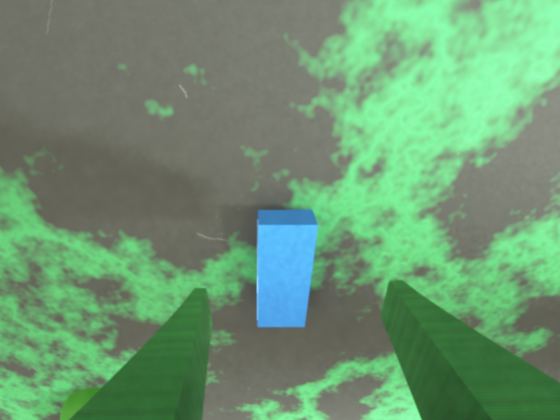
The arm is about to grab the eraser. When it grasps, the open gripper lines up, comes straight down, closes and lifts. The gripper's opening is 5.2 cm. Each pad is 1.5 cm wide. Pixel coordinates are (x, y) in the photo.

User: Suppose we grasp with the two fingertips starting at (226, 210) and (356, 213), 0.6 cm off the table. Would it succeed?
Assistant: Yes.
